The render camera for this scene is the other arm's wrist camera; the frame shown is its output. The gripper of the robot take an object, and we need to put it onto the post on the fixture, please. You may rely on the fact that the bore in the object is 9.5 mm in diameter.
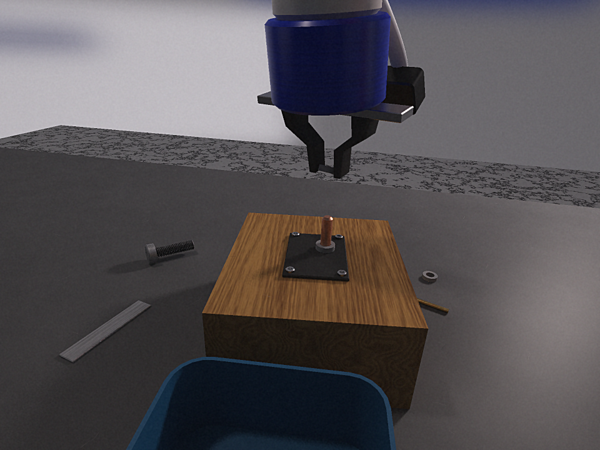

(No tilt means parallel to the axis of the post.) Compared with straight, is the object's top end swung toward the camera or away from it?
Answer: The top end is swung away from the camera.
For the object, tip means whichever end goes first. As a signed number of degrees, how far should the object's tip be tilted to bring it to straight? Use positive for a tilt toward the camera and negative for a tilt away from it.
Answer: -16°
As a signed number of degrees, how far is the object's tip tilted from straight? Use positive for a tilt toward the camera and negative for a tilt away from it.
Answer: +16°
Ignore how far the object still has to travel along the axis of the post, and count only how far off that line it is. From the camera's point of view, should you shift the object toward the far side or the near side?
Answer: The far side
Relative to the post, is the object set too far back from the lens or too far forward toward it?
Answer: Too far forward toward the lens, 3 mm.
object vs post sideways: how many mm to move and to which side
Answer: 2 mm, right
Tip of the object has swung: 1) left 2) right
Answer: 1
